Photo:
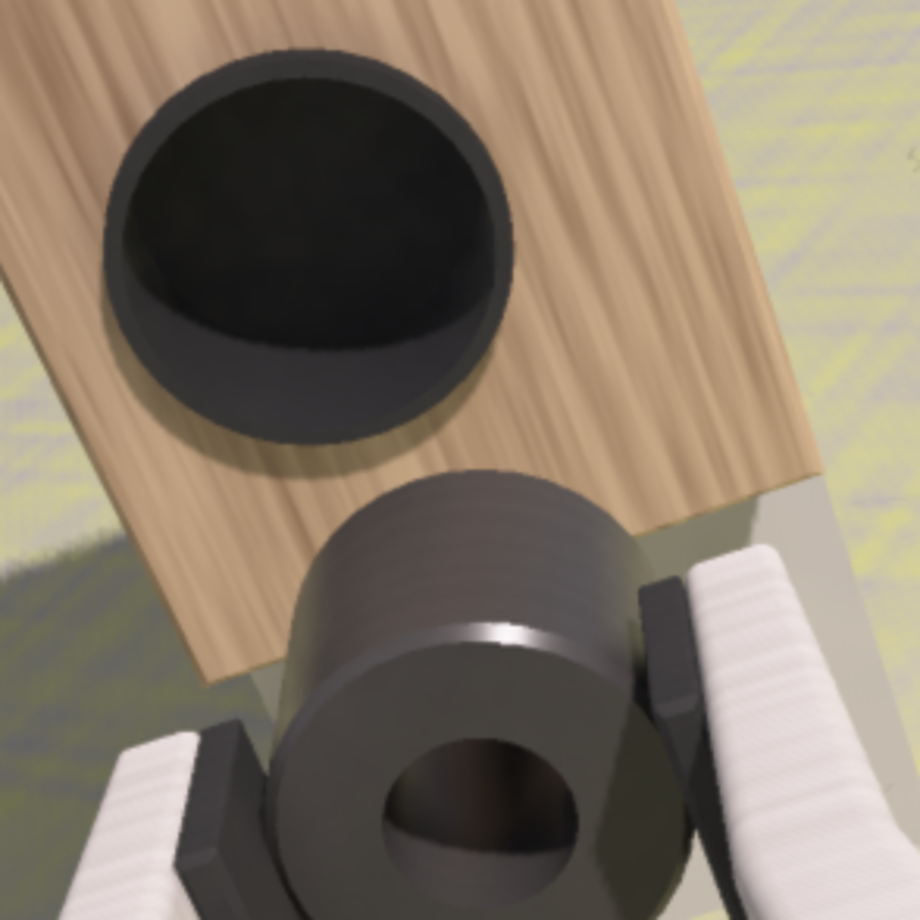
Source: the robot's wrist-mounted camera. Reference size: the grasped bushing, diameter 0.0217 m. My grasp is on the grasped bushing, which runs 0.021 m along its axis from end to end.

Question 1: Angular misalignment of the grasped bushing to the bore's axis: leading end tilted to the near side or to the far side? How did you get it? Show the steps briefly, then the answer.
If it were straight, the grasped bushing would be seen about 31° from end-on
It's seen about 26° from end-on
Its rear end leans 31 - 26 = 5° to the near side, so its leading end points to the far side
So: far side
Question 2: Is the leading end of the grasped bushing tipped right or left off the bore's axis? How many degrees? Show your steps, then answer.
Leading end at (481, 647)
20 mm back along its center line: (480, 819)
If it were straight, that would be at (508, 849)
The difference has a component of 25.6 px left
At about 19.88 px/mm, that's 25.6 / 19.88 = 1.3 mm
Its rear end leans asin(1.3 / 20) = 4° that way, so its leading end points right
So: right, 4°
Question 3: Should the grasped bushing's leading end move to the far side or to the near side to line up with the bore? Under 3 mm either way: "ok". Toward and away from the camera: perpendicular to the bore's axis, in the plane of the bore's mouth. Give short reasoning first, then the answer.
Leading end at (481, 647), bore at (310, 260)
Gap along the axis ≈ 39.8 mm
Pushed straight in, it lands at (442, 355)
Its miss has a component of 105.1 px to the far side
Scale that way ≈ 13.55 px/mm
Offset = 105.1 / 13.55 = 7.8 mm
So: near side
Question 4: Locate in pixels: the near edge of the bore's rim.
(291, 78)
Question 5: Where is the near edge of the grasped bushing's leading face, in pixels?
(469, 469)
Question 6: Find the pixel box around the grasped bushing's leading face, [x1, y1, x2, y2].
[290, 469, 671, 813]
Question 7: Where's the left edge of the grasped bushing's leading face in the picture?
(291, 657)
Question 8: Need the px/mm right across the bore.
14.8
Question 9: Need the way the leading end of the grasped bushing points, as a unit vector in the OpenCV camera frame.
[0.00, -0.47, 0.88]
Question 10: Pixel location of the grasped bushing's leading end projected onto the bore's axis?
(319, 539)
